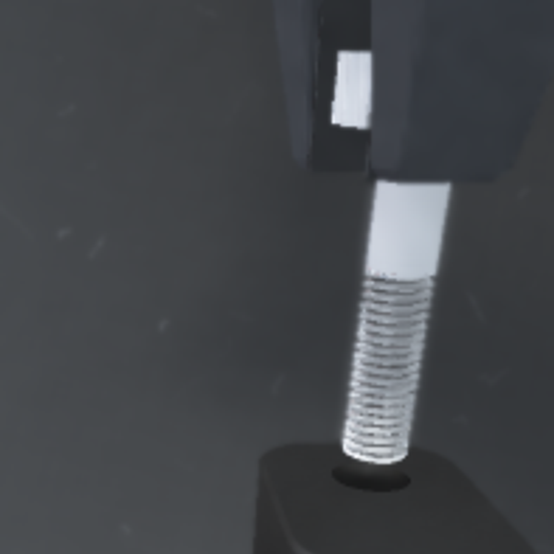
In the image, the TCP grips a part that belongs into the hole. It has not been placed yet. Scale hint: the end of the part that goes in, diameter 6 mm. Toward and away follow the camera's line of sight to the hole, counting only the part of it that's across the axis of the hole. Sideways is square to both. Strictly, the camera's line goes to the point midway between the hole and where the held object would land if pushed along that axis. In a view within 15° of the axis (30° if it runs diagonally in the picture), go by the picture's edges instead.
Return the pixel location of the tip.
(373, 451)
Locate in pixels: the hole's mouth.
(370, 476)
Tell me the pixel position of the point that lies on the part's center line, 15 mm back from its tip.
(396, 297)
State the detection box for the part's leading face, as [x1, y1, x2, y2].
[342, 439, 405, 463]
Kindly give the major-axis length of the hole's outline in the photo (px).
79
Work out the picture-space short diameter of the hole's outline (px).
28
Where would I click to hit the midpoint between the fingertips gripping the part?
(384, 175)
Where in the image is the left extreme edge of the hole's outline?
(331, 472)
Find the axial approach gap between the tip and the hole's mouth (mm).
2.7
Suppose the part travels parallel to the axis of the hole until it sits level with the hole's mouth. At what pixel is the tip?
(370, 477)
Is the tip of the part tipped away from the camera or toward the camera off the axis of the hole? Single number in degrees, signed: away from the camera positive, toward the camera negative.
+3
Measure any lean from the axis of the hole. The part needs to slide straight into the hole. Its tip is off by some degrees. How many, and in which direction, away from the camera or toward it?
3 degrees, away from the camera.
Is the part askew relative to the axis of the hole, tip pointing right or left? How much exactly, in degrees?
1 degree left
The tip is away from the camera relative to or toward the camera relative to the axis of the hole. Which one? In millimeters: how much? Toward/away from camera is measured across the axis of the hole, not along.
0.0 mm
